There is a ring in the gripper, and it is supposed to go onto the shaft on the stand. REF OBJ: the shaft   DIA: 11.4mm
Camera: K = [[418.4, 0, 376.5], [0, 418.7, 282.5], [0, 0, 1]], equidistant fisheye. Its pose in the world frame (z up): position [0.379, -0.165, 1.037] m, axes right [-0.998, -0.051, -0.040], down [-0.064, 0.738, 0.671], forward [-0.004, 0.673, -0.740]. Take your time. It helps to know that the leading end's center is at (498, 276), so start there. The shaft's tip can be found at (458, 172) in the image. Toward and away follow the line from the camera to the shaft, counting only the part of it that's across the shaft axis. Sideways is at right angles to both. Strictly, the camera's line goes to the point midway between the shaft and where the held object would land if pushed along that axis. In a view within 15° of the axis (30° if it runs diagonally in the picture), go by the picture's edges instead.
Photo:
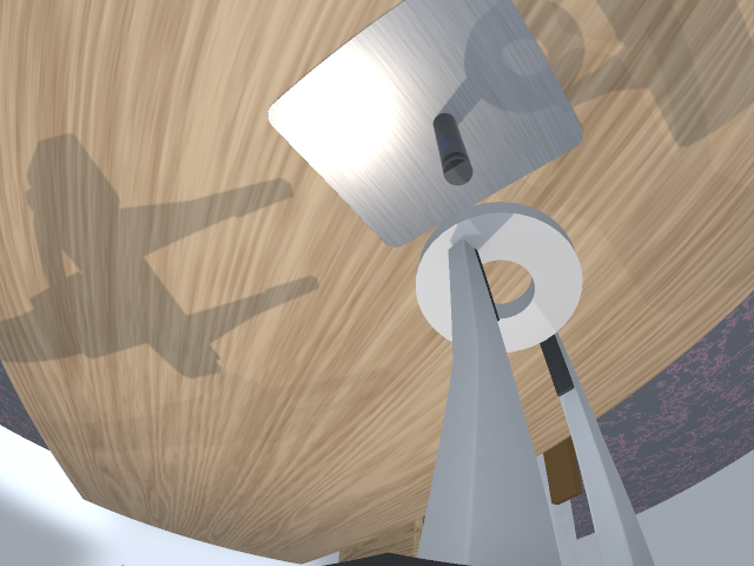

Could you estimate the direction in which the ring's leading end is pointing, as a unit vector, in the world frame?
[-0.16, 0.12, -0.98]

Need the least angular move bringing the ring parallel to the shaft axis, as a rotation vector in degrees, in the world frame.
[-7, -9, 0]

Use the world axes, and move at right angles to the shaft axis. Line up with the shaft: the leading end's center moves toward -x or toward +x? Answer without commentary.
+x

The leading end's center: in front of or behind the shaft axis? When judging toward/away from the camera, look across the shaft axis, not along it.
Behind

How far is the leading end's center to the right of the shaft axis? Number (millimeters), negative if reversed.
3.9

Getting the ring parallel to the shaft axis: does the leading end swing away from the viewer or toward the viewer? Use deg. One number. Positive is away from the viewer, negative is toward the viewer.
-10

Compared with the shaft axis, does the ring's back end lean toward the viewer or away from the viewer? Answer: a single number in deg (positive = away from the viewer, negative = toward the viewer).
-10

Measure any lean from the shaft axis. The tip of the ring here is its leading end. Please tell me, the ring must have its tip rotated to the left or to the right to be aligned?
To the left.

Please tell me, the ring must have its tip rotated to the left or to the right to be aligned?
To the left.

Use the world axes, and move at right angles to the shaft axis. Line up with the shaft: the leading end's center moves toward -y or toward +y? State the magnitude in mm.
-y, 5.5 mm

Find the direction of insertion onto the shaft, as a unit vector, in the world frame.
[0.00, 0.00, -1.00]

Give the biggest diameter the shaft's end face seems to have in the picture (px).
30 px

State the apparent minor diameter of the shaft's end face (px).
26 px

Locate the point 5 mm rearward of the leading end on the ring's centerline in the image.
(499, 286)

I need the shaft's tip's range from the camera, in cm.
16.1 cm

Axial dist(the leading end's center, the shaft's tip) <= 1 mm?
No

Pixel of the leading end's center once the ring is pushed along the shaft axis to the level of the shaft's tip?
(472, 186)

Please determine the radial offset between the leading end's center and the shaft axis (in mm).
8.7 mm
